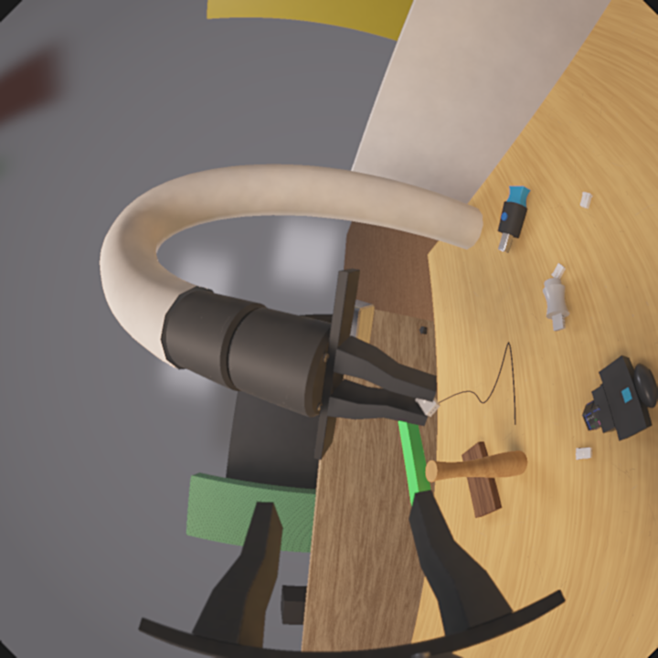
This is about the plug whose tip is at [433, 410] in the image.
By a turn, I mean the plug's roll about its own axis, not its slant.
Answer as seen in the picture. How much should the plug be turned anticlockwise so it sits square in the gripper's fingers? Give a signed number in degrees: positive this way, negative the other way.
+26

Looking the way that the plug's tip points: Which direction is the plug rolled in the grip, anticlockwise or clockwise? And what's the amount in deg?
anticlockwise, 26°

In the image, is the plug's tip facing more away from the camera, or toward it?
toward
